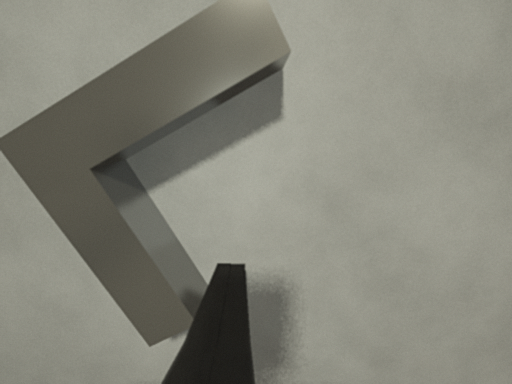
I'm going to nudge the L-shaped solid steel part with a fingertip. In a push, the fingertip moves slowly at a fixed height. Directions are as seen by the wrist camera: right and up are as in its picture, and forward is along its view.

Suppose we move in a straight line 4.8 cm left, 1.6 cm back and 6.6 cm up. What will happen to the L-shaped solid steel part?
It slides along with almost no turn.
